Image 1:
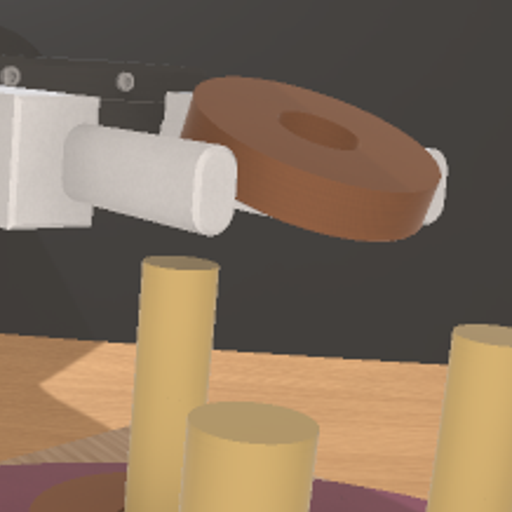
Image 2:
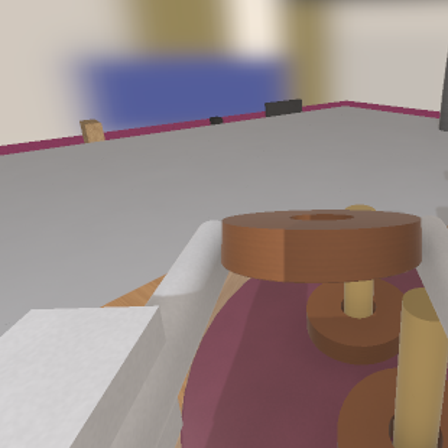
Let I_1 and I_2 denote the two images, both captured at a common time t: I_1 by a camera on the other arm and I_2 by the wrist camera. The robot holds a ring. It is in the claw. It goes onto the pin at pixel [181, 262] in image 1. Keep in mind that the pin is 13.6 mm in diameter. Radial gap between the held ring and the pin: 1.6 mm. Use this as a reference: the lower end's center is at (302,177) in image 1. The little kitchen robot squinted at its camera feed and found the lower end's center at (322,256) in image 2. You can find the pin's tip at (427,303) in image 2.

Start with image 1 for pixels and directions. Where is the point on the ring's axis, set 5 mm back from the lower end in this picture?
(310,153)
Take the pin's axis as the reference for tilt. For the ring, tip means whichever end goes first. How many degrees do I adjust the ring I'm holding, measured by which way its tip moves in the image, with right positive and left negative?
13.0°
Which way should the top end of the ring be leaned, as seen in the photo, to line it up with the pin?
Left
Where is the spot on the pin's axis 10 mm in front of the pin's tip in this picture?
(185,206)
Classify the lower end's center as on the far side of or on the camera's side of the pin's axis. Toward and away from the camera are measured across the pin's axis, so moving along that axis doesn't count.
Far side
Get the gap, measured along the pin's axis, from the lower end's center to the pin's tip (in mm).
15 mm
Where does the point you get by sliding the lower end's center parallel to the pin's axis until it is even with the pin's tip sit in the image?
(295,255)
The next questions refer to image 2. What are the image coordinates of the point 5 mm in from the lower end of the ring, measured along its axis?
(322,236)
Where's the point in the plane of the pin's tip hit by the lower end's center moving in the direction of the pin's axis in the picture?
(323,305)
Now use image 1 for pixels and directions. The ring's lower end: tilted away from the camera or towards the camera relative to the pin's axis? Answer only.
Away
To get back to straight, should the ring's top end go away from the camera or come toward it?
Away
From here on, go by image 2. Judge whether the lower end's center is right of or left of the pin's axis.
Left
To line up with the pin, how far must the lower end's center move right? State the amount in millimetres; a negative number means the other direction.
28
